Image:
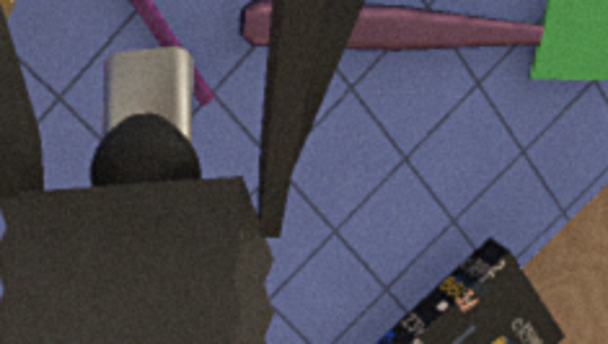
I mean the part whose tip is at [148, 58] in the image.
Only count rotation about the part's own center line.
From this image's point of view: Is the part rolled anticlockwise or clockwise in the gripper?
Anticlockwise
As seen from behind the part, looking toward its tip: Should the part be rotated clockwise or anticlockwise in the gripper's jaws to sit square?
Clockwise
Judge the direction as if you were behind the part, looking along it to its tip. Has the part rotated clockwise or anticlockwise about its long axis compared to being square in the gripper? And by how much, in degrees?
11° anticlockwise
